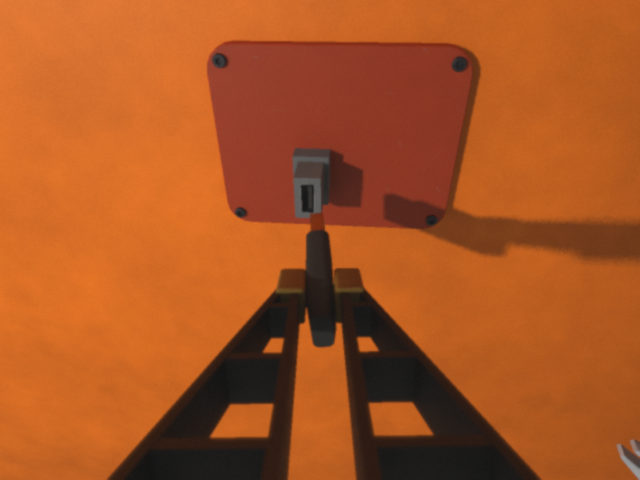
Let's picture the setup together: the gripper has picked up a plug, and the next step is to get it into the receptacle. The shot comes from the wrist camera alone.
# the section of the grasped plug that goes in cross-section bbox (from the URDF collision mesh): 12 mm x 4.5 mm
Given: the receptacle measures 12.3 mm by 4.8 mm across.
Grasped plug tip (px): [318, 226]
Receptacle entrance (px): [307, 198]
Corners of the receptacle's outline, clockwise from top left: [300, 184], [313, 184], [314, 212], [301, 212]
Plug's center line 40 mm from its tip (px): [321, 309]
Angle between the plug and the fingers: 19 degrees
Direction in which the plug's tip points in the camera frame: [-0.02, -0.61, 0.79]
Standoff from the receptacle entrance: 0.0137 m
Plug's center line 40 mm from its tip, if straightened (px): [305, 309]
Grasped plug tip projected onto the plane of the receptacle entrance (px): [321, 205]

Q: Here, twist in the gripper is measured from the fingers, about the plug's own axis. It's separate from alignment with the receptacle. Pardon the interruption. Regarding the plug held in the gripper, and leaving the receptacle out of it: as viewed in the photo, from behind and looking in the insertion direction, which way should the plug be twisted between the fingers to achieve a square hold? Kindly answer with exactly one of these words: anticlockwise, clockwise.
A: clockwise

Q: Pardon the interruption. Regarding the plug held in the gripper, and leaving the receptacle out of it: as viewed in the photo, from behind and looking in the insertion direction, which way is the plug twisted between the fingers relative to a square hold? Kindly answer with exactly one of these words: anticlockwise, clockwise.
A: anticlockwise

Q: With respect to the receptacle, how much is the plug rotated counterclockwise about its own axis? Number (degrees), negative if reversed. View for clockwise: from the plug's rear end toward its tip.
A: 6

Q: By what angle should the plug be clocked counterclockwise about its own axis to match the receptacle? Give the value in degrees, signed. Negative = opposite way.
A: -6

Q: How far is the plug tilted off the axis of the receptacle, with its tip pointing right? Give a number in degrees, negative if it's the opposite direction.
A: -6

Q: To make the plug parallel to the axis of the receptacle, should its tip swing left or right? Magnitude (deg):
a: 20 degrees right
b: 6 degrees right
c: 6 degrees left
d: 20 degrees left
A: b

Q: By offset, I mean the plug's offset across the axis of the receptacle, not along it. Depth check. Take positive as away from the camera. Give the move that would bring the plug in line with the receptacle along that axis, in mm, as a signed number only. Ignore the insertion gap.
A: -1.9

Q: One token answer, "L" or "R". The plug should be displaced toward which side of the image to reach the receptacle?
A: L
